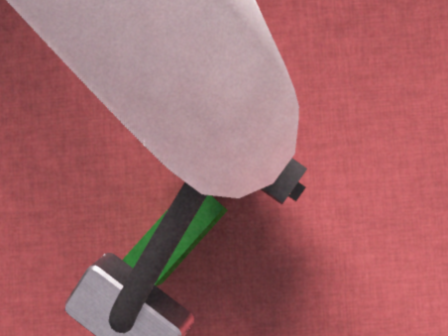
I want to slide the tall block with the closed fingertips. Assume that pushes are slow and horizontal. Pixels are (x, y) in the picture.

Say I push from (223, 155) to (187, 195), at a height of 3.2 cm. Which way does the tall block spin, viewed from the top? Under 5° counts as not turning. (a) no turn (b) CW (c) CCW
c
